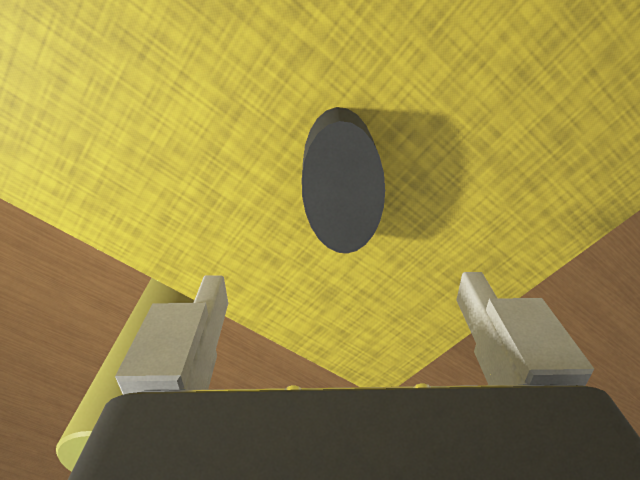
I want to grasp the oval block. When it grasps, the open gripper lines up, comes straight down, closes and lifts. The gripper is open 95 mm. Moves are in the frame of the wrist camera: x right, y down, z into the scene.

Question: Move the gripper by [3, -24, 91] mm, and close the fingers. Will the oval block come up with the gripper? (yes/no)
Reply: yes
